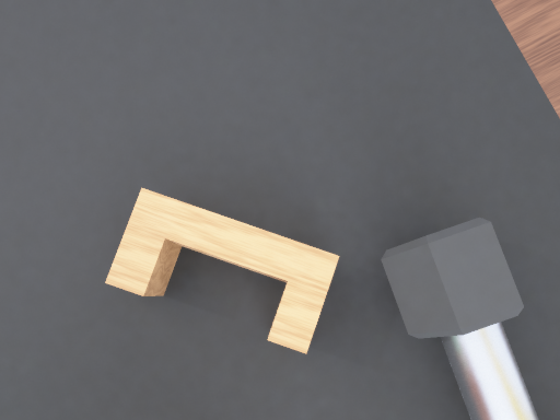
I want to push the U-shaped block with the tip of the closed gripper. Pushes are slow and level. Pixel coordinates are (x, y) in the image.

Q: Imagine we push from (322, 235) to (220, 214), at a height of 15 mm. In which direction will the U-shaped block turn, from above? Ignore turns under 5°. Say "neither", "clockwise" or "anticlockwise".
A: neither
